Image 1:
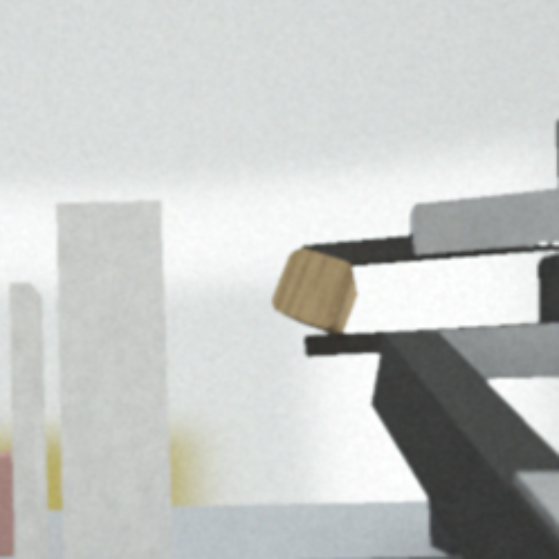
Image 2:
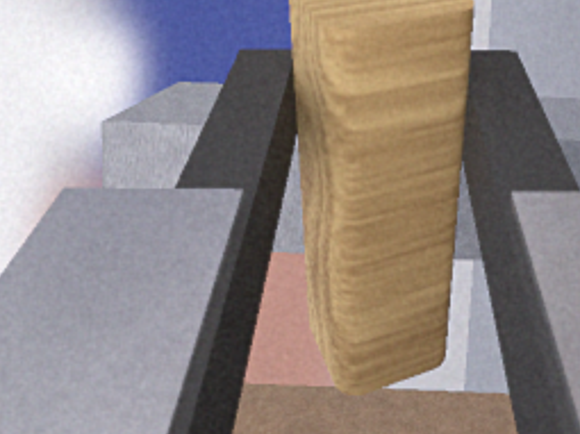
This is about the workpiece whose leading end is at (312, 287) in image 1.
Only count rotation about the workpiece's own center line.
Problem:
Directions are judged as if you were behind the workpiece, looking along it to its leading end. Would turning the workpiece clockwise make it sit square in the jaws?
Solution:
yes

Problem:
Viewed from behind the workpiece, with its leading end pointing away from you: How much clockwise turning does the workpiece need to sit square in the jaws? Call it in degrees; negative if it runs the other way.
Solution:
23.1
